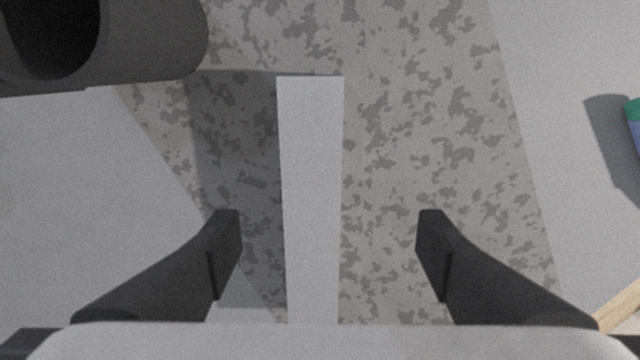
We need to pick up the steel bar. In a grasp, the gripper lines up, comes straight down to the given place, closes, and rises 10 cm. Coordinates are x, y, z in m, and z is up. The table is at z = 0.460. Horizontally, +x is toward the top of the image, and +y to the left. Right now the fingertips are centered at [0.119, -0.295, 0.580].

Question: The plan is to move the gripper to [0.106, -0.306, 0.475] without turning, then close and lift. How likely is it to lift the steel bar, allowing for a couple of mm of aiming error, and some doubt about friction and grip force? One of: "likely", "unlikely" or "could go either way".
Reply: unlikely

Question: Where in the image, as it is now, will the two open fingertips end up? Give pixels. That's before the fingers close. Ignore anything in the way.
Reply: [295, 173] and [388, 173]

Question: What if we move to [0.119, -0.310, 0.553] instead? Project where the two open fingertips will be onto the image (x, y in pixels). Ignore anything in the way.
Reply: [286, 201] and [430, 201]

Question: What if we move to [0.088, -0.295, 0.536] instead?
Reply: [267, 237] and [387, 238]
